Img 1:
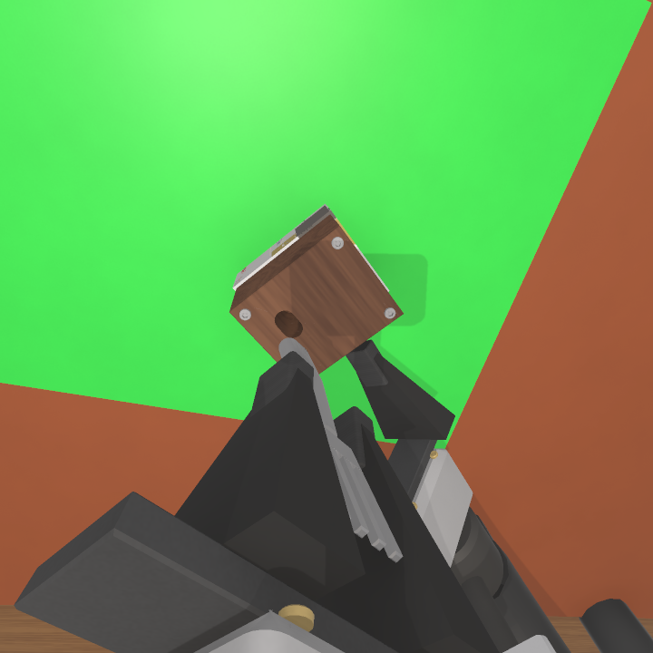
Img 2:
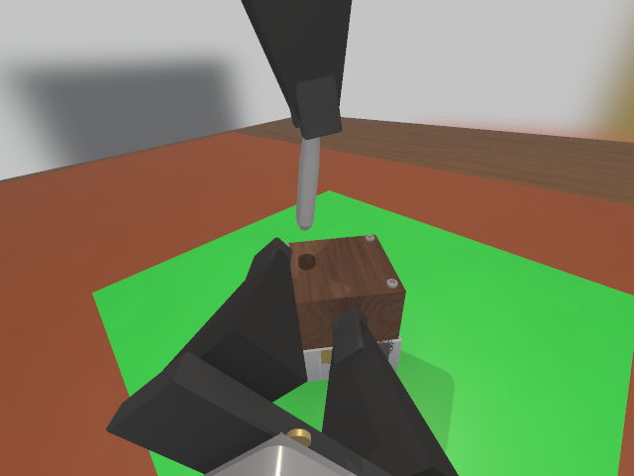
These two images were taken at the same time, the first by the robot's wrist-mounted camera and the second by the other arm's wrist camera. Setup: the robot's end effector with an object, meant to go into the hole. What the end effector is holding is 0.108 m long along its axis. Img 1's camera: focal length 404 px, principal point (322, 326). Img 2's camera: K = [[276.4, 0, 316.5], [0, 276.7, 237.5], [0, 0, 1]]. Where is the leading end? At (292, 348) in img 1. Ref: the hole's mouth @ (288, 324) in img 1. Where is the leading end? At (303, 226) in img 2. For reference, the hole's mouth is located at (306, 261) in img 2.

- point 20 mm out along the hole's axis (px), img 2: (304, 233)
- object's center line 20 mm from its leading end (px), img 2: (306, 192)
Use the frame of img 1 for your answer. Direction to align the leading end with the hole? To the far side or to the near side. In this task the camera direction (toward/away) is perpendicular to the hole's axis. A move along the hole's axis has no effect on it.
near side
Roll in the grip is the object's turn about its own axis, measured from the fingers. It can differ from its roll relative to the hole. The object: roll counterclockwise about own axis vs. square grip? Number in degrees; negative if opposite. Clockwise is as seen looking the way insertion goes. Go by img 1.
0
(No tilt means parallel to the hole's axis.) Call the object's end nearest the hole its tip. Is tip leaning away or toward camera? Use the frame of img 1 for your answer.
away
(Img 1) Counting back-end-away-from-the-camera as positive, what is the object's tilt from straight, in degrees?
-6 degrees
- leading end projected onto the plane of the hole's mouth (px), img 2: (307, 262)
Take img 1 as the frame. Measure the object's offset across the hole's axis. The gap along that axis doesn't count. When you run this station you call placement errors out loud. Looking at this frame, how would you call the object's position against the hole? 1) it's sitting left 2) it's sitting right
2
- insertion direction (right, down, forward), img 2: [0.05, 0.85, 0.53]
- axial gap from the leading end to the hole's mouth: 25 mm
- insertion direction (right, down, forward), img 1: [-0.10, -0.39, 0.91]
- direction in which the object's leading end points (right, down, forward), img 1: [-0.21, -0.29, 0.93]
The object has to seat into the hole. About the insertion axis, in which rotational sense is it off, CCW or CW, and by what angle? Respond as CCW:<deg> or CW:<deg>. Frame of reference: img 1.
CCW:6
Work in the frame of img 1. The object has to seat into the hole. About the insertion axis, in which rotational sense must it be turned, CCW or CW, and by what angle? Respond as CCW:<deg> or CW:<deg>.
CW:6
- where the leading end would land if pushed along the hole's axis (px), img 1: (290, 326)
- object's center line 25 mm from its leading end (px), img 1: (301, 370)
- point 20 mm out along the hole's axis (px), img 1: (289, 341)
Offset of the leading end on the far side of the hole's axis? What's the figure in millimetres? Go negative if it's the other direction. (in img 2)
-1
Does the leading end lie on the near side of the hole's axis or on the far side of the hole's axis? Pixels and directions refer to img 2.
near side
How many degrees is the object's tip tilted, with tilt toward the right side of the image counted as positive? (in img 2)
-9°
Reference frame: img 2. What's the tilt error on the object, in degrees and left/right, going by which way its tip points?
9° left
